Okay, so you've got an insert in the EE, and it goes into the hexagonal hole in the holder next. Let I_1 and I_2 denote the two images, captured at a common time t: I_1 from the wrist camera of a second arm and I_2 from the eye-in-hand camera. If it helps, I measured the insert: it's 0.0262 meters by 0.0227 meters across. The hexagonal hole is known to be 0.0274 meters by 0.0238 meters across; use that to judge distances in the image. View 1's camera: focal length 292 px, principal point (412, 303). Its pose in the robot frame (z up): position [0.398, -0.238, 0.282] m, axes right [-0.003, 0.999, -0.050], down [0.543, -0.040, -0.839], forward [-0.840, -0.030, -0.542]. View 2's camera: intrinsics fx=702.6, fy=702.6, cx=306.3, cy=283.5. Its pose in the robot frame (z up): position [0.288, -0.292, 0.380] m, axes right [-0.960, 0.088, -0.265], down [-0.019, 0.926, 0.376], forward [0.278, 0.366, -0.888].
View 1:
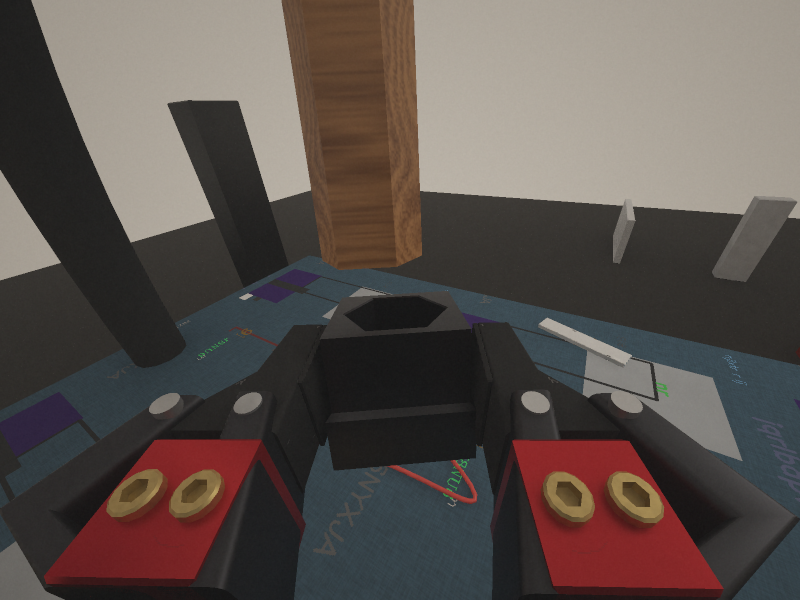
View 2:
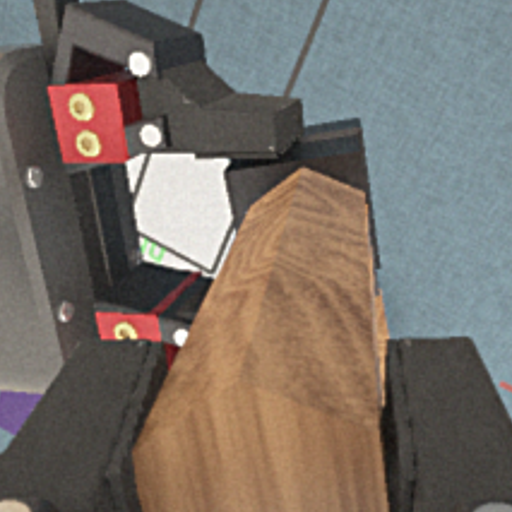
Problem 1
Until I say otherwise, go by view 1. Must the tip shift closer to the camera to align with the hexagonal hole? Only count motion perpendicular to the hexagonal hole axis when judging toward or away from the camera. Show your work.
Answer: View 1: tip at (372, 257), hexagonal hole at (395, 310)
View 2: tip at (311, 231), hexagonal hole at (303, 236)
Let g be the gap along the axis, d the offset away from view 1's camera, and s the offset to the right in view 1
s ≈ -5.0 mm
In view 1 it looks 14.2 mm out along the axis: 0.94 g + 0.35 d + 0.01 s = 14.2
In view 2 it looks 1.5 mm across the axis (right is positive): 0.95 d + 0.32 s = 1.5
Solving: g = 13.9 mm, d = 3.3 mm
Answer: Yes

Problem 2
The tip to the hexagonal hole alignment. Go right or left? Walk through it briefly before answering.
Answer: Tip at (372, 257), hexagonal hole at (395, 310)
Gap along the axis ≈ 14.0 mm
Pushed straight in, it lands at (377, 308)
Its miss has a component of 18.5 px left
Scale that way ≈ 3.67 px/mm
Offset = 18.5 / 3.67 = 5.0 mm
Answer: Right

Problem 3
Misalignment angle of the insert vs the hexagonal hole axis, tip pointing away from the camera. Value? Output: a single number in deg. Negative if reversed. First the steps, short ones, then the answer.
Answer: Tip at (372, 257)
50 mm back along its center line: (349, 12)
If it were straight, that would be at (350, 16)
The difference has a component of 4.7 px closer to the camera
At about 3.01 px/mm, that's 4.7 / 3.01 = 1.6 mm
Its back end leans asin(1.6 / 50) = 2° that way, so its tip points farther from the camera
Answer: 2
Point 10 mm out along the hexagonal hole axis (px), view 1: (393, 274)
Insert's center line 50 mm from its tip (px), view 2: (291, 344)
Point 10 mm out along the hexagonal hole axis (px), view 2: (302, 250)
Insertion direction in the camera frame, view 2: [0.03, -0.37, 0.93]
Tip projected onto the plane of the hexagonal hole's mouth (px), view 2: (313, 211)

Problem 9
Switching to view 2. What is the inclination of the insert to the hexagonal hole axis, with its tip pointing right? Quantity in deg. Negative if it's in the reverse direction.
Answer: 2

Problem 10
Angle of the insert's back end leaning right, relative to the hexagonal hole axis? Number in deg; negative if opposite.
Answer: -2

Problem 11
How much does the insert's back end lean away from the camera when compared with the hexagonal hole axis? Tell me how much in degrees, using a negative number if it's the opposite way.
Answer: 0
